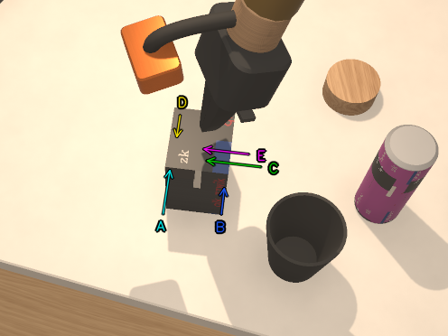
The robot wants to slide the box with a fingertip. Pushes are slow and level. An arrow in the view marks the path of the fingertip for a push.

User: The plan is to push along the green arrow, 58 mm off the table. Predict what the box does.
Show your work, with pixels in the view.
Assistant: The push goes from (260, 166) to (207, 160).
In the view, it goes mostly left.
The center of mass is at (199, 163).
The push's line passes through the center of mass.
Pushing left, through the center of mass, slides it with almost no turn.
Answer: It slides along with almost no turn.
